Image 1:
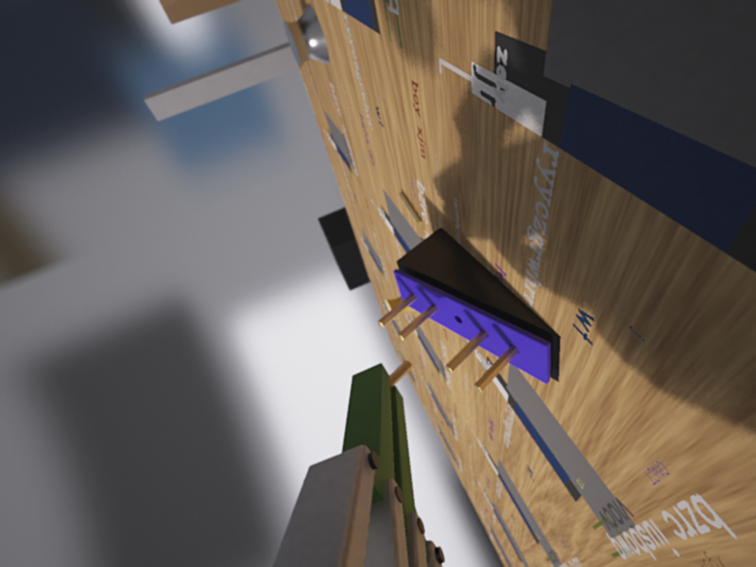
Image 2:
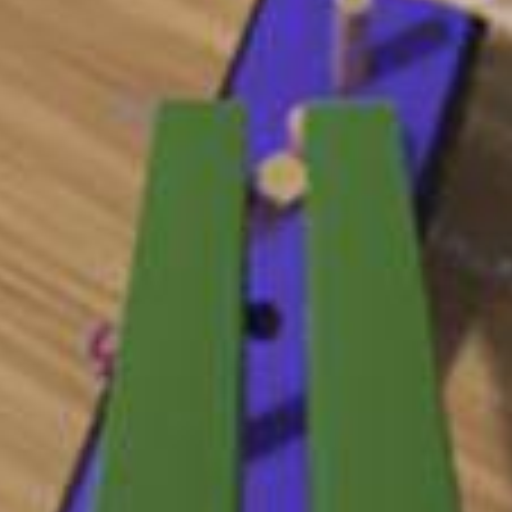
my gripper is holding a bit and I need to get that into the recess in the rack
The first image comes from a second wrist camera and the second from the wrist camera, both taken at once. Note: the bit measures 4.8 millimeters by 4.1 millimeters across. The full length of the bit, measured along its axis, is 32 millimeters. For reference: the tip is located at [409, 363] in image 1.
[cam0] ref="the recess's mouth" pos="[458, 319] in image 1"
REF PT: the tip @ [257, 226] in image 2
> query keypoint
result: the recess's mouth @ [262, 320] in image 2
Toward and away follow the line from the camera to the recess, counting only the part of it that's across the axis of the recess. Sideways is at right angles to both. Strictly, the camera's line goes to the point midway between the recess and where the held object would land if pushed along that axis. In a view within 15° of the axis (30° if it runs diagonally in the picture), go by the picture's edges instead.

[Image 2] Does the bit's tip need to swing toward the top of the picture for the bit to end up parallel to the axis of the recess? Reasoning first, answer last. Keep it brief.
Tip at [257, 226]
30 mm back along its center line: [282, 181]
If it were straight, that would be at [253, 130]
The difference has a component of 49.3 px toward the bottom of the picture
At about 11.0 px/mm, that's 49.3 / 11.0 = 4.5 mm
Its back end leans asin(4.5 / 30) = 9° that way, so its tip points toward the top of the picture
Final answer: No
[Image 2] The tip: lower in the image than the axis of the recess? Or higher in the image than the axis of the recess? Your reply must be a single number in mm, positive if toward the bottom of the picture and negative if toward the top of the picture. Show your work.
Tip at [257, 226], recess at [262, 320]
Gap along the axis ≈ 34.8 mm
Pushed straight in, it lands at [260, 309]
Its miss has a component of 11.1 px toward the top of the picture
Scale that way ≈ 8.63 px/mm
Offset = 11.1 / 8.63 = 1.3 mm
Final answer: -1.3
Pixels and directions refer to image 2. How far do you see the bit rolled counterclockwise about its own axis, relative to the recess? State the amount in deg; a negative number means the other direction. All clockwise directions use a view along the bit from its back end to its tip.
20
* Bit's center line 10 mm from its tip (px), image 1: [395, 377]
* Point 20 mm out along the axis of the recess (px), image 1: [431, 344]
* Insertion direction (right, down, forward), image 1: [0.73, -0.57, 0.38]
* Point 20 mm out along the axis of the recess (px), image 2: [261, 276]
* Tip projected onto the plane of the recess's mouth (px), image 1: [456, 319]
